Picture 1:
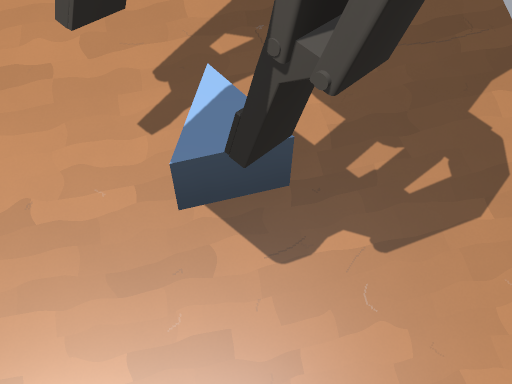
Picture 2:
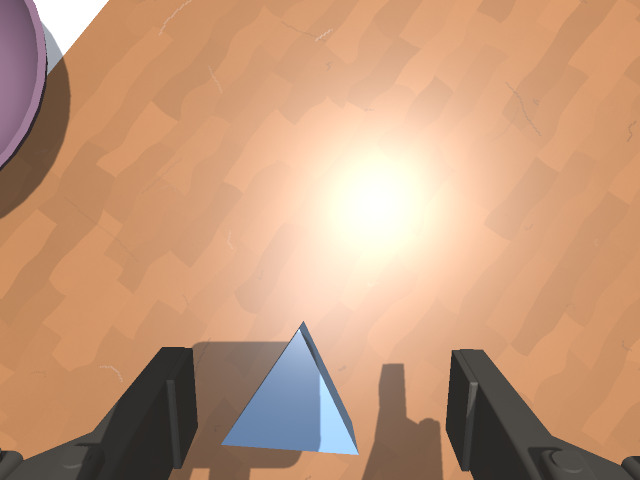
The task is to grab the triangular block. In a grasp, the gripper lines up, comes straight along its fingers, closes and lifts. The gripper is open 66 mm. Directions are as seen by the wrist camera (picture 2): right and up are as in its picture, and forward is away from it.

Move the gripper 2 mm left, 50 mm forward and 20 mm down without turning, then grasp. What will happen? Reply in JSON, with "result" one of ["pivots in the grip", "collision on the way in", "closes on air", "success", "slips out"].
{"result": "success"}

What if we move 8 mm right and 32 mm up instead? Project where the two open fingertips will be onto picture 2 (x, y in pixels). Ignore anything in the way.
[226, 266] and [478, 267]

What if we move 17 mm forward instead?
[210, 369] and [431, 371]

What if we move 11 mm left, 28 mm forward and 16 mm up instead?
[183, 309] and [389, 311]

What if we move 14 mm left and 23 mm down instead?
[143, 476] and [395, 479]

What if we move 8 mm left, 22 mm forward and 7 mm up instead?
[189, 341] and [403, 343]
